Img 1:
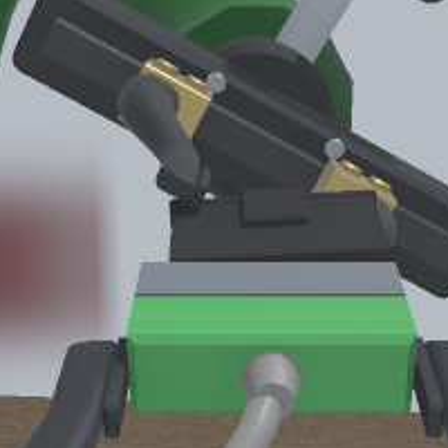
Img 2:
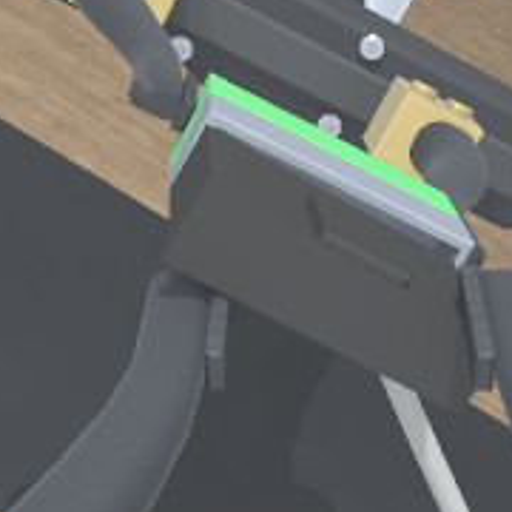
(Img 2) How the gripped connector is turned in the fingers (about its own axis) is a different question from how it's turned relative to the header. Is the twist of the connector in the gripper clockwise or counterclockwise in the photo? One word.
clockwise

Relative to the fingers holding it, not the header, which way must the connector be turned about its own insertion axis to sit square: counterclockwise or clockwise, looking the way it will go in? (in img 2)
Counterclockwise

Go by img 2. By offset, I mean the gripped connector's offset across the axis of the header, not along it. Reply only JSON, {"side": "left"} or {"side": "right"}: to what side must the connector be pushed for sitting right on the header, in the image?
{"side": "right"}

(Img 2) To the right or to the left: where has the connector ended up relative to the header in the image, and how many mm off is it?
To the left, 1.2 mm

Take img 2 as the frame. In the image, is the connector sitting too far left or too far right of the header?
Left

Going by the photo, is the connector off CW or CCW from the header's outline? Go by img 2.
It's off 3° CW.

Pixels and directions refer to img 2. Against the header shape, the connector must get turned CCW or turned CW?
CCW

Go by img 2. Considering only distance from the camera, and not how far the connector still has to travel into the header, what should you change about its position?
Move it farther from the camera
